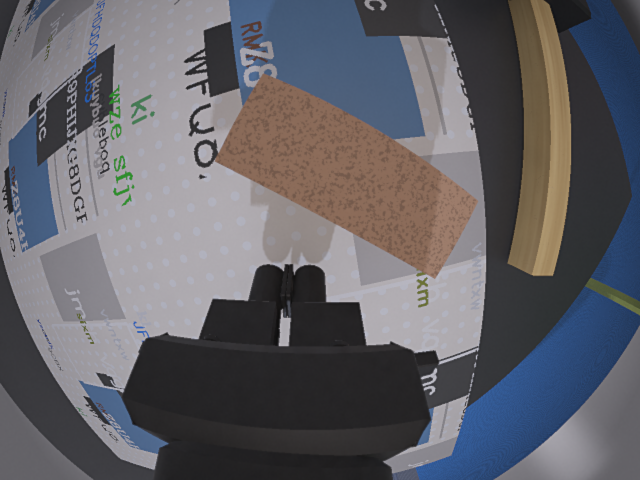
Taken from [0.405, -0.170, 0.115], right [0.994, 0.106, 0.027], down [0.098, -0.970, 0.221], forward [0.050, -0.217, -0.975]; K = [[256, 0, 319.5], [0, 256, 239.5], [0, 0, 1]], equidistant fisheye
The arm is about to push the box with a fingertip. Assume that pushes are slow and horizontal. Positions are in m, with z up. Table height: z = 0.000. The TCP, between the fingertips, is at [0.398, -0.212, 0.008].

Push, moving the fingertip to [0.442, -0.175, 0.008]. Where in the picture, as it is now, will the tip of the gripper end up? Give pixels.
[398, 204]

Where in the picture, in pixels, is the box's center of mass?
[347, 178]

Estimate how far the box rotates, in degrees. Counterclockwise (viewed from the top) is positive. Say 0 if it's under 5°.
32

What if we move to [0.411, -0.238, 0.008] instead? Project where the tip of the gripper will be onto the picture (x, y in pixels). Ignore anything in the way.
[312, 328]
